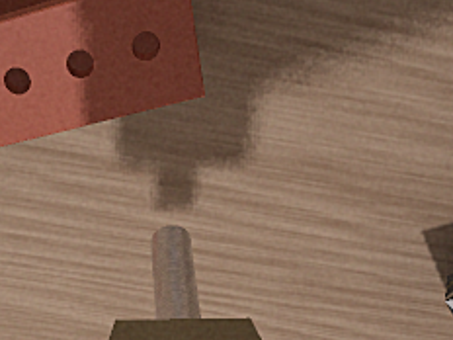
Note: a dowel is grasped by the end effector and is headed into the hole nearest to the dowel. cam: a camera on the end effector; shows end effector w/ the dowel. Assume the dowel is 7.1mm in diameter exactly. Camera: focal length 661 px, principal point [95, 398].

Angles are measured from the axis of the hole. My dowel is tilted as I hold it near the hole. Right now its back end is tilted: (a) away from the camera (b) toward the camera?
a
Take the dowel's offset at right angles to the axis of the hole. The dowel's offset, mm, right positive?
3.4 mm
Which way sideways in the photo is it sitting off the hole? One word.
right
